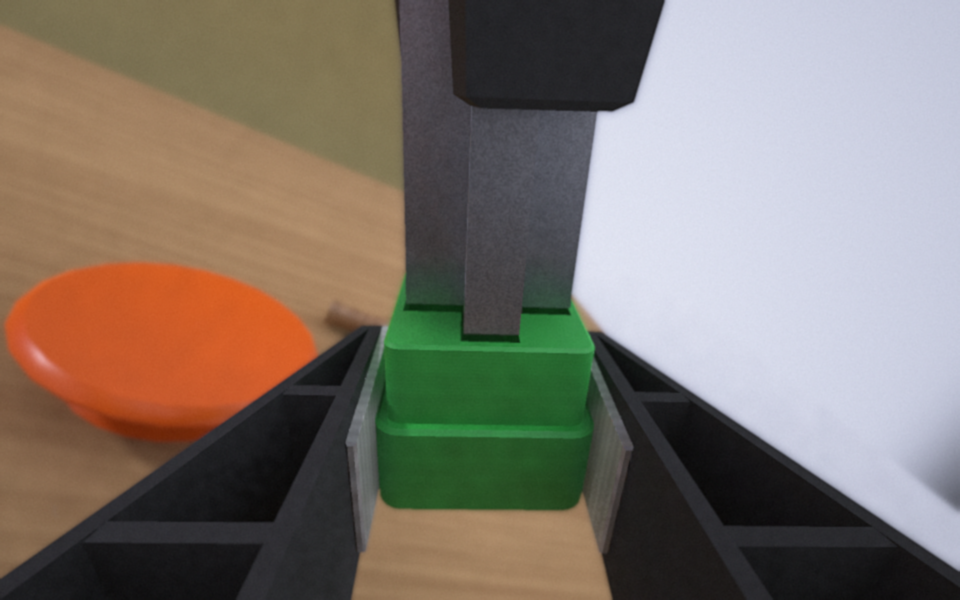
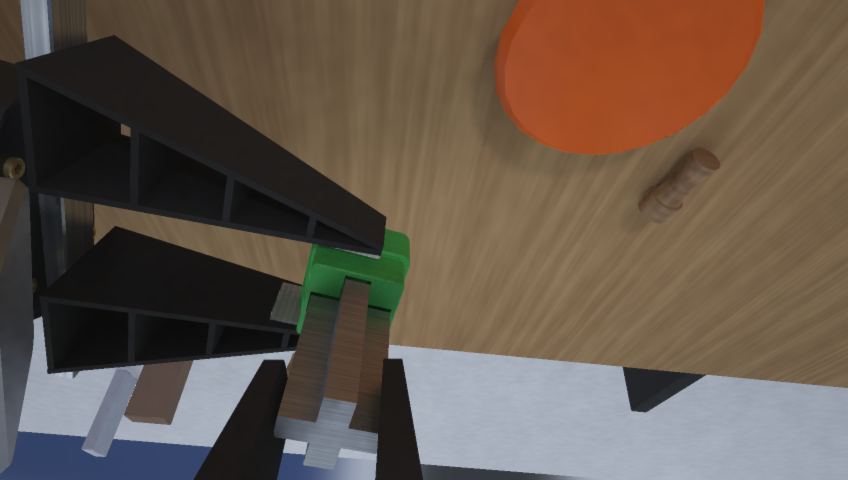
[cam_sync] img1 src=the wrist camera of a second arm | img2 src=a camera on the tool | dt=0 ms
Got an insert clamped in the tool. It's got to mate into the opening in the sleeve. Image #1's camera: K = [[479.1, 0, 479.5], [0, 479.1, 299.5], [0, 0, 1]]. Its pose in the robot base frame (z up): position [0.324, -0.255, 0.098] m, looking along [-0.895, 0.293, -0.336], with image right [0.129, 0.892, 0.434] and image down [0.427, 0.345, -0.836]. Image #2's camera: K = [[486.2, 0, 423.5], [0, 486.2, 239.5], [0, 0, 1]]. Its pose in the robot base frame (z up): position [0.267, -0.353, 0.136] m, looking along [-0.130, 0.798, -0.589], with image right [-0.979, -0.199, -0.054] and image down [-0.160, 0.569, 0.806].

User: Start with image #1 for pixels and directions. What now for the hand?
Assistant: It's lined up and straight, so push it straight in.

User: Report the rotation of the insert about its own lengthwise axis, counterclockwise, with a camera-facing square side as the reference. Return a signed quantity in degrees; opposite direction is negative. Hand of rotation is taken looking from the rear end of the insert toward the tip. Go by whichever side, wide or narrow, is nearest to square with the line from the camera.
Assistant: 3.8

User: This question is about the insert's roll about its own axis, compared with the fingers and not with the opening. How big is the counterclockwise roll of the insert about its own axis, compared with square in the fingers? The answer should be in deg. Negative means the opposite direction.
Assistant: -16.5

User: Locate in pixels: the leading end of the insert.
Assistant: (487, 295)

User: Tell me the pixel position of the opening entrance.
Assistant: (486, 301)

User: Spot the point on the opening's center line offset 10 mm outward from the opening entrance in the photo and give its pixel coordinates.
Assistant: (490, 229)

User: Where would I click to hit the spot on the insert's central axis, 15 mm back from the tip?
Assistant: (494, 182)

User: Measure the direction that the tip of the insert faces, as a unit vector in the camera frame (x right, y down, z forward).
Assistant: [-0.05, 0.90, 0.42]

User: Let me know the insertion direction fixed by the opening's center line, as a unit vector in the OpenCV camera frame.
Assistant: [-0.04, 0.90, 0.42]

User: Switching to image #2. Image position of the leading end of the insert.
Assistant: (348, 313)

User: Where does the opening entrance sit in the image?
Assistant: (348, 310)

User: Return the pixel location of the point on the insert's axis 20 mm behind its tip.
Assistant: (339, 369)

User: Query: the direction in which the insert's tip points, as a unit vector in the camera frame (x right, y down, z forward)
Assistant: [-0.03, -0.52, 0.86]

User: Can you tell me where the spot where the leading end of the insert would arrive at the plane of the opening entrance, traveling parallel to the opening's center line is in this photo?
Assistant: (348, 310)

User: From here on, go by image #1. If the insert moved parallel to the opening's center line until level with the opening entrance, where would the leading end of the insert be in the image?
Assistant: (487, 301)

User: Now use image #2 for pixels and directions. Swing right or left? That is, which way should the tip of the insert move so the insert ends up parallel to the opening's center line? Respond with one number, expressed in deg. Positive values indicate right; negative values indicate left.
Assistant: 0.0

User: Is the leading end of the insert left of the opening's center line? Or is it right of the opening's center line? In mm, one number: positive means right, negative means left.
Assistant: 0.0

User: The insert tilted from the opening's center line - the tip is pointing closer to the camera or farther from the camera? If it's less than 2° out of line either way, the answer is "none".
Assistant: none
